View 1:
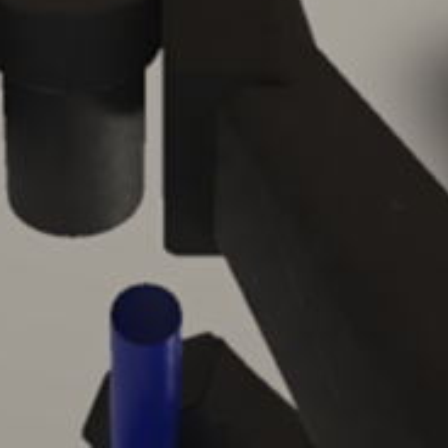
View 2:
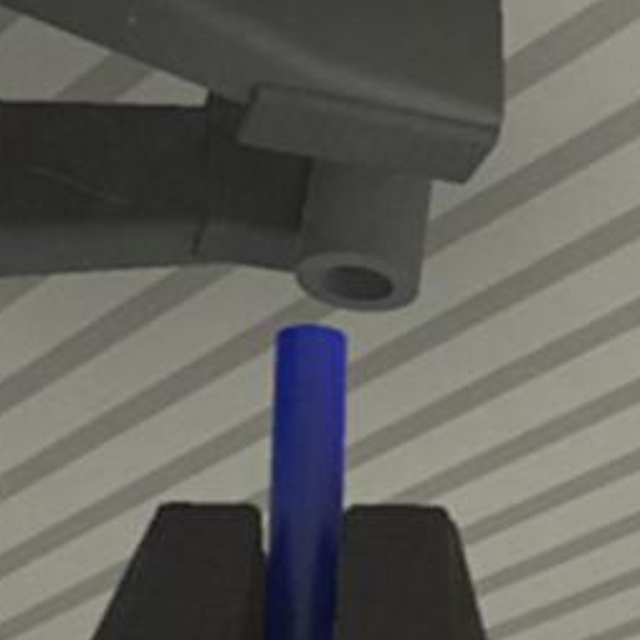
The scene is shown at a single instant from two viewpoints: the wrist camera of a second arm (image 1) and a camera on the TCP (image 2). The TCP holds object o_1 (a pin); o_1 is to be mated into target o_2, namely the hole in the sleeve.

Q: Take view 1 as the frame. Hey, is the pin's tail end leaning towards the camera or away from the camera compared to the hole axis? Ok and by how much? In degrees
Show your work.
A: Tip at (146, 313)
20 mm back along its center line: (144, 428)
If it were straight, that would be at (143, 447)
The difference has a component of 18.4 px away from the camera
At about 7.91 px/mm, that's 18.4 / 7.91 = 2.3 mm
Its tail end leans asin(2.3 / 20) = 7° that way, so its tip points towards the camera
So: away, 7 deg
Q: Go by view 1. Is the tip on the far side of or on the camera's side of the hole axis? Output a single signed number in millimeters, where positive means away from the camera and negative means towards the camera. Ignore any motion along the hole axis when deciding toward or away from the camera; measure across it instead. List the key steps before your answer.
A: View 1: tip at (146, 313), hole at (76, 188)
View 2: tip at (311, 338), hole at (356, 284)
Let g be the gap along the axis, d the offset away from view 1's camera, and s the offset to the right in view 1
s ≈ 7.3 mm
In view 1 it looks 12.7 mm out along the axis: 0.76 g - 0.65 d + 0.03 s = 12.7
In view 2 it looks -3.8 mm across the axis (right is positive): 0.96 d + 0.27 s = -3.8
Solving: g = 11.3 mm, d = -6.0 mm
So: -6.0
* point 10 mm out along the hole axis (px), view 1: (77, 261)
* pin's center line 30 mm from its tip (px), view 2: (302, 627)
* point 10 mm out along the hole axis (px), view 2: (345, 364)
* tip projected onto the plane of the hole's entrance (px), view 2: (326, 241)
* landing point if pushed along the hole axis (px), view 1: (147, 228)
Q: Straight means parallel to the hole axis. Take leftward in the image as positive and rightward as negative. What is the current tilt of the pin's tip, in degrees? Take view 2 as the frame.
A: 7°
